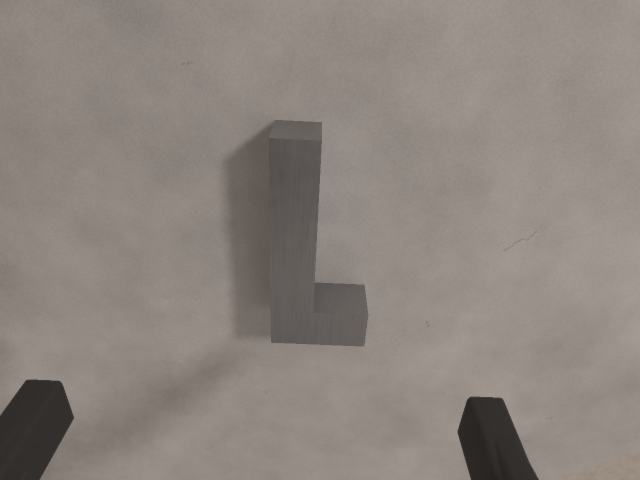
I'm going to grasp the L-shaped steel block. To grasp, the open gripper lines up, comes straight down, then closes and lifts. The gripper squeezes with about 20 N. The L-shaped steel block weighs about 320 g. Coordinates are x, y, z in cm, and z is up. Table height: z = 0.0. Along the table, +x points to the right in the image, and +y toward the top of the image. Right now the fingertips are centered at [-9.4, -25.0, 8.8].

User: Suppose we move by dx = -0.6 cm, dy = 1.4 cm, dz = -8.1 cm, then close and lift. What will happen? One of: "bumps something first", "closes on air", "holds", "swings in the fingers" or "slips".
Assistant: holds

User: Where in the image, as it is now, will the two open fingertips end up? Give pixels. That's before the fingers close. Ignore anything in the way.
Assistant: [144, 208] and [399, 219]

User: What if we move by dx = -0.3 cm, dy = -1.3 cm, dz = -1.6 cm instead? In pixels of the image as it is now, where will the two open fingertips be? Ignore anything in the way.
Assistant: [96, 386] and [430, 398]

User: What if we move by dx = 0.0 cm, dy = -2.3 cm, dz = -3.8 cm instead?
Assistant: [139, 356] and [423, 367]
